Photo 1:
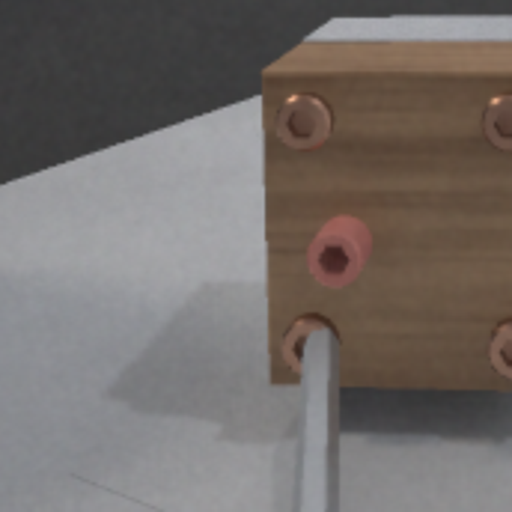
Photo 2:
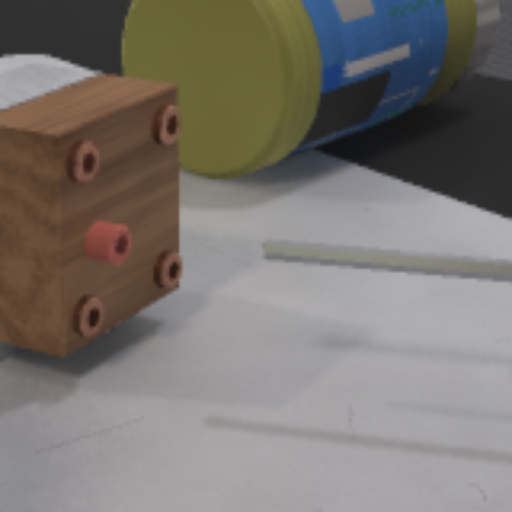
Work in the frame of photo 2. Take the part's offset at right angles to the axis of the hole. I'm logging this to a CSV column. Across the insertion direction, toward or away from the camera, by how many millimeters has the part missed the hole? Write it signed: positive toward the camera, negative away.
-4
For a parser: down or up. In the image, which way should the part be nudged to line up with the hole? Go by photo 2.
down
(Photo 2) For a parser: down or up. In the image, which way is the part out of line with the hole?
up
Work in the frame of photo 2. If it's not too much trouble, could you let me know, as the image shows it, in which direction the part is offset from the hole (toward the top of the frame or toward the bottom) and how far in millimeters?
Toward the top of the frame, 4 mm
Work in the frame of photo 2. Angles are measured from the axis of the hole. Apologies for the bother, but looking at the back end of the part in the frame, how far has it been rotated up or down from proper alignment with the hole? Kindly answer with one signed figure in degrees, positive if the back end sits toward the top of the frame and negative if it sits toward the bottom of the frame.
+6°
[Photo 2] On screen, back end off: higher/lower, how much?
Higher, 6°
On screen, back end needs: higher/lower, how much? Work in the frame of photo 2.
Lower, 6°
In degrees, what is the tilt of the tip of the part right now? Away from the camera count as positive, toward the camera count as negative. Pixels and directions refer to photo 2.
-15°
